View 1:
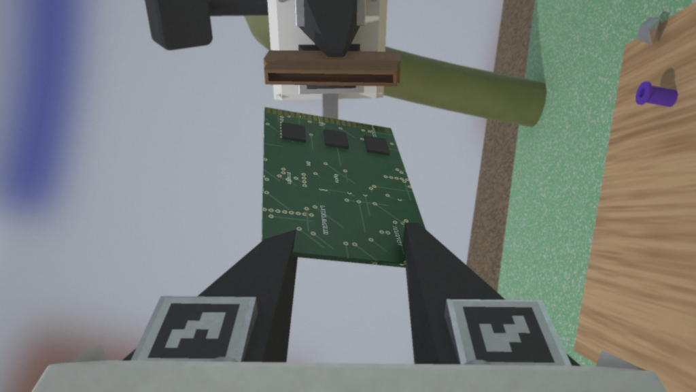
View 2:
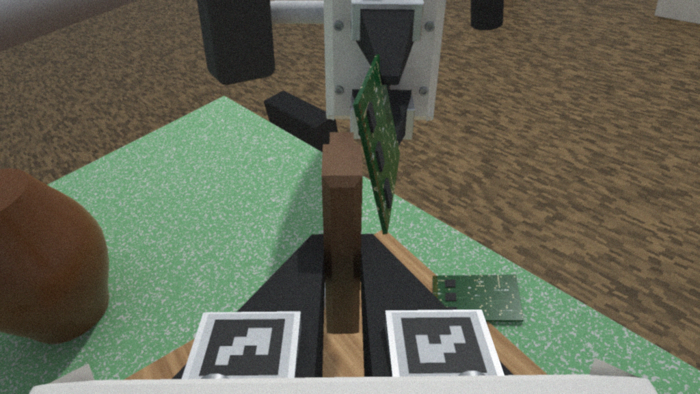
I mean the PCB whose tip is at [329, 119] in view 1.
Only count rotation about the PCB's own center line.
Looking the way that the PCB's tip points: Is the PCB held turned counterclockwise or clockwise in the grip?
clockwise
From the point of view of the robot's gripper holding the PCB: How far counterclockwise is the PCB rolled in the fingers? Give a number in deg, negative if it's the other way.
-14
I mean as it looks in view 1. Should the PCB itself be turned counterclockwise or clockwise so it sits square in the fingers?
counterclockwise
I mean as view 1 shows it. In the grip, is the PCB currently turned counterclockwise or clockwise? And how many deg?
14° clockwise
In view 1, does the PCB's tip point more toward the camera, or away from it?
away
